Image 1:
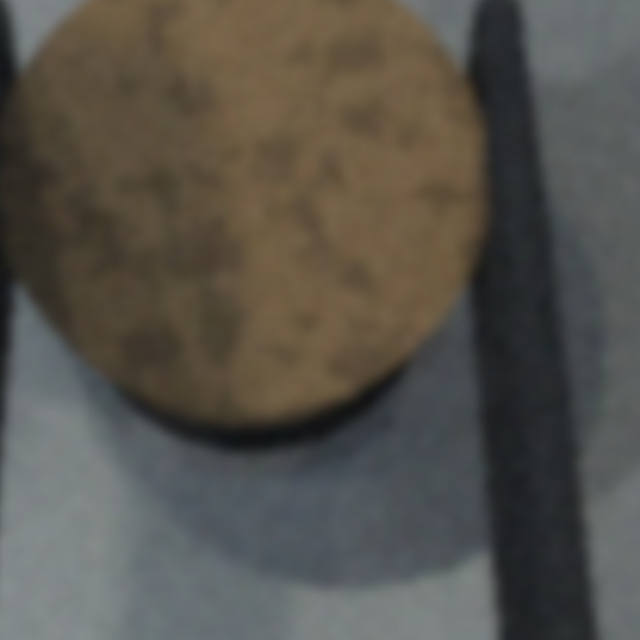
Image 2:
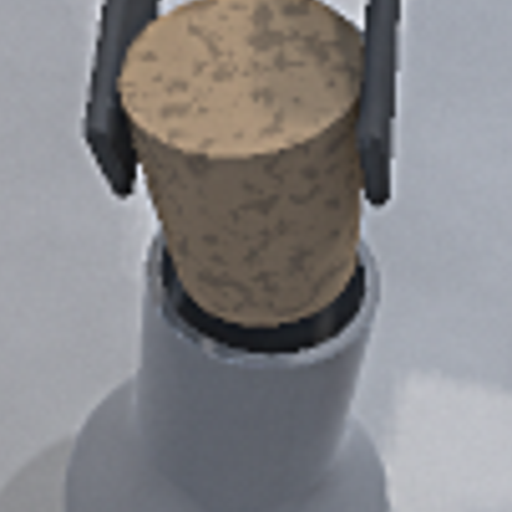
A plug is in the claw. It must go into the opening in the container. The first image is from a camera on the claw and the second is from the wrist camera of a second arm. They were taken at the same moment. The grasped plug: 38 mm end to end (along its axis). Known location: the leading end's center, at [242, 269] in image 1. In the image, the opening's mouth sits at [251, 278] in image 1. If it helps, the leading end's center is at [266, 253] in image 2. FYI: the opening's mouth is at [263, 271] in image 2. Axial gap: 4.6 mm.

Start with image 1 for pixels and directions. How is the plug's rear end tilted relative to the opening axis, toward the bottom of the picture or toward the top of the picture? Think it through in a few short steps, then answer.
Leading end at [242, 269]
30 mm back along its center line: [242, 198]
If it were straight, that would be at [163, 213]
The difference has a component of 14.5 px toward the top of the picture
At about 13.26 px/mm, that's 14.5 / 13.26 = 1.1 mm
Its rear end leans asin(1.1 / 30) = 2° that way, so its leading end points toward the bottom of the picture
Answer: up
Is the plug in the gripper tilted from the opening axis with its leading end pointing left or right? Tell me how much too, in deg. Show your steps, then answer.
Leading end at [242, 269]
30 mm back along its center line: [242, 198]
If it were straight, that would be at [163, 213]
The difference has a component of 77.2 px right
At about 13.69 px/mm, that's 77.2 / 13.69 = 5.6 mm
Its rear end leans asin(5.6 / 30) = 11° that way, so its leading end points left
Answer: 11 degrees left
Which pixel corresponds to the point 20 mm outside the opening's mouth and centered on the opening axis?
[205, 246]
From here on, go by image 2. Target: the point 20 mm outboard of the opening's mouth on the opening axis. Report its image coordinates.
[278, 181]
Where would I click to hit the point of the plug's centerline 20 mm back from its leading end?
[254, 161]
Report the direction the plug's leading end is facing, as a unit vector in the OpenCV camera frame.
[0.15, 0.63, 0.76]
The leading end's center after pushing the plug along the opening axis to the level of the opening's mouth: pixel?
[263, 273]
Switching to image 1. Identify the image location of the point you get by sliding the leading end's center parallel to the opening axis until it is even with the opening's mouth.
[251, 276]
